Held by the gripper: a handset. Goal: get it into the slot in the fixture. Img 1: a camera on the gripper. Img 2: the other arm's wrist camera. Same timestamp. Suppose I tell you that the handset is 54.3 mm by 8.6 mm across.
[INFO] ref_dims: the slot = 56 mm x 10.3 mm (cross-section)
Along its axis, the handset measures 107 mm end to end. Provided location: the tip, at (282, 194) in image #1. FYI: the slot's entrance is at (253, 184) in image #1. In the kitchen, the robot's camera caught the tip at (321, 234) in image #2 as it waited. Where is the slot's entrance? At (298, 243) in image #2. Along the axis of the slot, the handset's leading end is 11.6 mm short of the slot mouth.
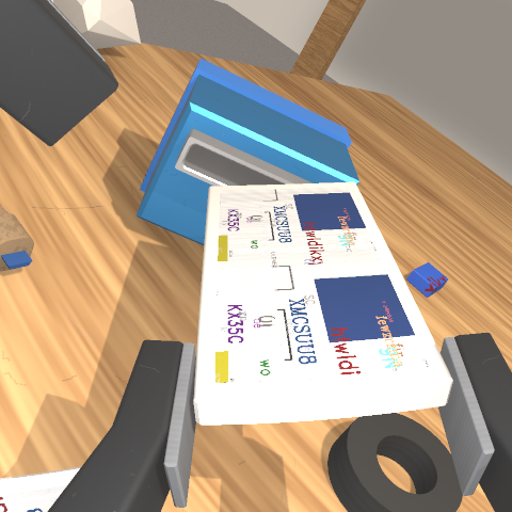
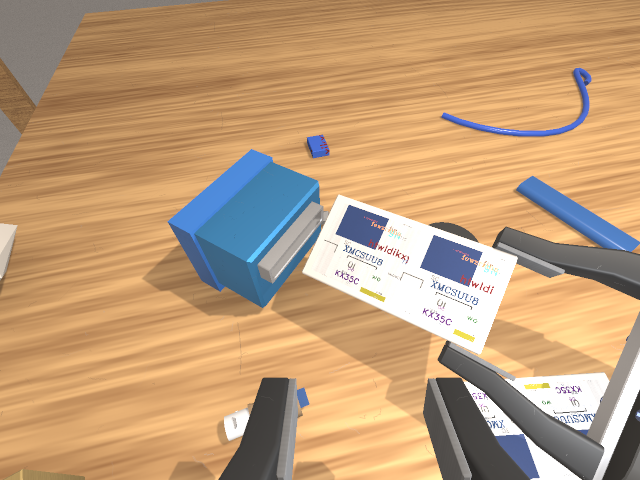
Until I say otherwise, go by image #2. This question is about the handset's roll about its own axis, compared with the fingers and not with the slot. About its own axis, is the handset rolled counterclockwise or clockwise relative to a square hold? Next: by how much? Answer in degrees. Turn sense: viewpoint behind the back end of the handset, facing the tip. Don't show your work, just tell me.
0 degrees
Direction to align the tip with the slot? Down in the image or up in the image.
down
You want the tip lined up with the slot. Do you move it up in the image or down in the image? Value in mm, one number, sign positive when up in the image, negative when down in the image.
-11.1
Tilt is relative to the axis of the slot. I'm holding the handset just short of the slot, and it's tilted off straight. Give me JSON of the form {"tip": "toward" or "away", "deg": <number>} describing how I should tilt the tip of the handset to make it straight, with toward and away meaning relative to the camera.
{"tip": "toward", "deg": 3}
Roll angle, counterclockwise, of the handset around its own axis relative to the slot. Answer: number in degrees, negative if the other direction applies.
27
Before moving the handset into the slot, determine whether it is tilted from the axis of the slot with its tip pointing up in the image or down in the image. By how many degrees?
down, 3 degrees
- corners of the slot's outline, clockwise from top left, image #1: (192, 143), (322, 201), (309, 222), (181, 165)
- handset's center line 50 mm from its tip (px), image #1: (297, 266)
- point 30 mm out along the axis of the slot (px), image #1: (252, 224)
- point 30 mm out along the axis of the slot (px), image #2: (339, 262)
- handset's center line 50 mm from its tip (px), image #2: (395, 264)
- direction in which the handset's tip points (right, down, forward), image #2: [-0.86, -0.35, 0.36]
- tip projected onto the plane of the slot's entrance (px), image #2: (306, 227)
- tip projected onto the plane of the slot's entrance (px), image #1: (281, 180)
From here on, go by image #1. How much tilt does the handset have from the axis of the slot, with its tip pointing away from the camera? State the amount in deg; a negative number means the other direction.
3
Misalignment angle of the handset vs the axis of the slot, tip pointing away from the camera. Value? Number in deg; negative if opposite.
3
